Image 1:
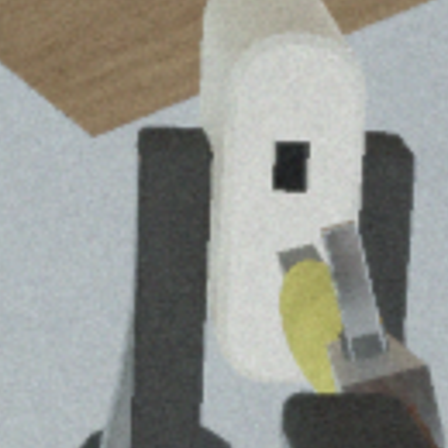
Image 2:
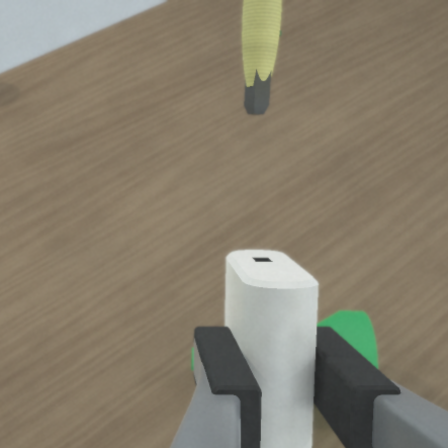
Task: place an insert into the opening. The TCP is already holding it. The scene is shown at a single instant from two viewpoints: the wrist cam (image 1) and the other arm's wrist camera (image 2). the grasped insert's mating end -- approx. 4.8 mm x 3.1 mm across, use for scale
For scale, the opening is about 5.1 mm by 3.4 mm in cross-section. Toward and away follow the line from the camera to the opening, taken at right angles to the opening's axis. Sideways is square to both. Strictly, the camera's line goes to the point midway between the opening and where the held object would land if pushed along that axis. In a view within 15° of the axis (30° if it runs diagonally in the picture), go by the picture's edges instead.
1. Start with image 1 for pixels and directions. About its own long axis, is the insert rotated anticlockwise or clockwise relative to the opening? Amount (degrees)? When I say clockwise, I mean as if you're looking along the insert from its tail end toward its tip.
anticlockwise, 16°

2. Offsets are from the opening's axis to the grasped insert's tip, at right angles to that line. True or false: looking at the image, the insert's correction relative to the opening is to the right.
True

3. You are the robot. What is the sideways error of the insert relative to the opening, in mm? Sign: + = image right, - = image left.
-2.6 mm

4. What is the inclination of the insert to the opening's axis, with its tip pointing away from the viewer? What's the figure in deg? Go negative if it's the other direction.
+1

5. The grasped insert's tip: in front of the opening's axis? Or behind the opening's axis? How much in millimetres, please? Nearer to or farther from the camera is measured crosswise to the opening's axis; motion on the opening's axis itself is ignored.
behind, 0.4 mm

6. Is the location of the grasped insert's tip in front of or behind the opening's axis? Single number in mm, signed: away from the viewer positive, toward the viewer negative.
+0.4

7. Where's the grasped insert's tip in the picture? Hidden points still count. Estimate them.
(298, 269)

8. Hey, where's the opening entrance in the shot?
(290, 166)

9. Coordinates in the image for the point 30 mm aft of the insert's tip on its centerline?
(360, 380)

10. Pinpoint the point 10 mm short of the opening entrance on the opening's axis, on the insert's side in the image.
(302, 194)

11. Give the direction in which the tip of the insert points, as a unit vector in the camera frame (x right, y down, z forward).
[-0.04, -0.22, 0.97]

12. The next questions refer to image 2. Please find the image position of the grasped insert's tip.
(255, 114)

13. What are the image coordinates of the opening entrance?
(262, 259)

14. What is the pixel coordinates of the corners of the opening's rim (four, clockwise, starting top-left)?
(251, 257), (268, 257), (272, 261), (255, 261)

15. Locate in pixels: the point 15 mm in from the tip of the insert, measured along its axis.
(260, 34)

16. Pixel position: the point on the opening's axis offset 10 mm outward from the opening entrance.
(263, 210)

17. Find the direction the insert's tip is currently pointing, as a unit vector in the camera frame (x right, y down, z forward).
[-0.04, 0.99, 0.12]

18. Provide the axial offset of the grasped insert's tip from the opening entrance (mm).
28.6 mm

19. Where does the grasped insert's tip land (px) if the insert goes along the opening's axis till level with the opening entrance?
(252, 260)

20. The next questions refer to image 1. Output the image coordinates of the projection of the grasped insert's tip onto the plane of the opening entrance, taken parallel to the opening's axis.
(267, 180)

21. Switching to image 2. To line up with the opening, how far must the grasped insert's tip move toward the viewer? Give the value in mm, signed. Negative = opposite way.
-1.7
